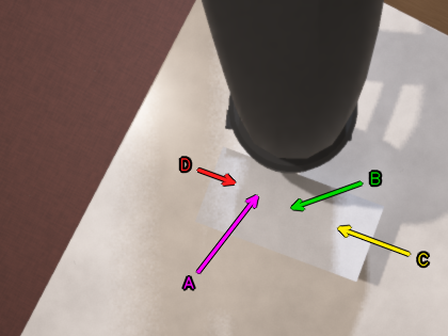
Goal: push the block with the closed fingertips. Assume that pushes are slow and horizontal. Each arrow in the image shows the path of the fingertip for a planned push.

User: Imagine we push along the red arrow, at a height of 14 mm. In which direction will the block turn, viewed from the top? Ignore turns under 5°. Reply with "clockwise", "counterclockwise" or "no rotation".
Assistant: no rotation
